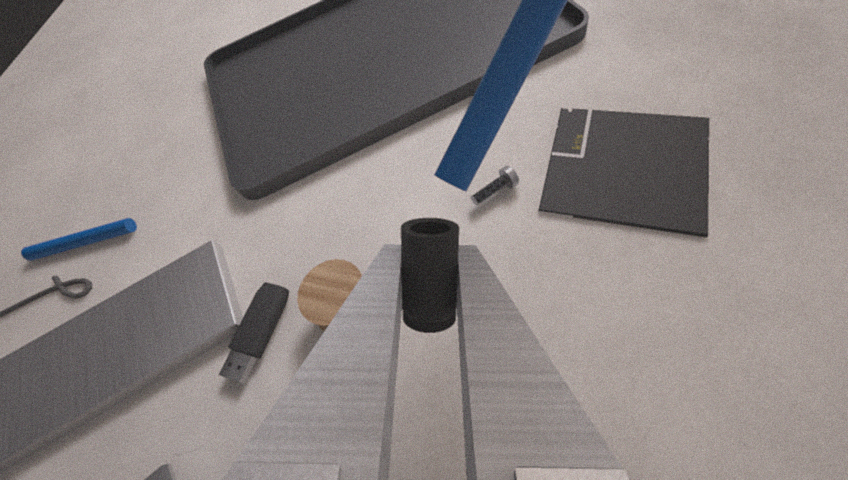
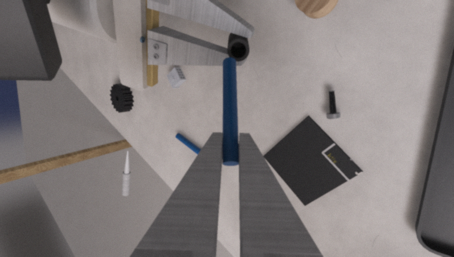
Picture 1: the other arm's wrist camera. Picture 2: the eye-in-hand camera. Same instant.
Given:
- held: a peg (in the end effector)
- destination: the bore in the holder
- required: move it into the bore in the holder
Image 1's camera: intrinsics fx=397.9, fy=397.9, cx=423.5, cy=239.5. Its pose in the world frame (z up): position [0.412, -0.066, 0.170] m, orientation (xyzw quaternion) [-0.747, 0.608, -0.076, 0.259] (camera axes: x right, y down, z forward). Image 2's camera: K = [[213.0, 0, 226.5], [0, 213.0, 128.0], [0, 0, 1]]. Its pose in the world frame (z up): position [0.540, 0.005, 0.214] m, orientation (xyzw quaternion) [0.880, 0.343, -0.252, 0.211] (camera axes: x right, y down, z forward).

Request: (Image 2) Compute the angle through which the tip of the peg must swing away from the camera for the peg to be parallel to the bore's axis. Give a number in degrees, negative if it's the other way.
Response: 28
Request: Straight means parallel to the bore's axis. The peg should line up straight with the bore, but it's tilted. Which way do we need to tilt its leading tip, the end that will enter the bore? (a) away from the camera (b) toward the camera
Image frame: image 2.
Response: a
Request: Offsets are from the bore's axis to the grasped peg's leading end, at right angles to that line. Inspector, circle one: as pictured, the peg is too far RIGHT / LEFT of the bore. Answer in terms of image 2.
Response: Left
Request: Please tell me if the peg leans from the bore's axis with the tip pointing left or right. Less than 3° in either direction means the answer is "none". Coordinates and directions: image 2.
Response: none
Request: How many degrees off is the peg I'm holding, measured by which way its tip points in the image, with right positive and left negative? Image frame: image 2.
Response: -2°
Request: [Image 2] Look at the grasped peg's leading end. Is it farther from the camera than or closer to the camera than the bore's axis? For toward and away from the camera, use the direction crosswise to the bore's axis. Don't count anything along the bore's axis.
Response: Farther
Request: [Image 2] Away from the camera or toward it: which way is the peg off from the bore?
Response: away
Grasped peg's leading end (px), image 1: (450, 183)
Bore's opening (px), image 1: (429, 226)
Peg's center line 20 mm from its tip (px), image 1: (489, 106)
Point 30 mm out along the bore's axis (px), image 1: (430, 109)
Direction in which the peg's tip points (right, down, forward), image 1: [-0.45, 0.87, 0.22]
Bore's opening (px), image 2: (238, 50)
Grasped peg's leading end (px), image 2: (229, 62)
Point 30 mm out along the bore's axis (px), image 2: (238, 66)
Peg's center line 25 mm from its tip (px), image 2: (229, 93)
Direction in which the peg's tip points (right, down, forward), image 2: [0.00, -0.90, 0.43]
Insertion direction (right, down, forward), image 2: [0.03, -0.61, 0.80]
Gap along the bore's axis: 1.3 cm
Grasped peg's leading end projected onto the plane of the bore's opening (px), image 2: (229, 55)
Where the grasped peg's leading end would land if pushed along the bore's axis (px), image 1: (448, 233)
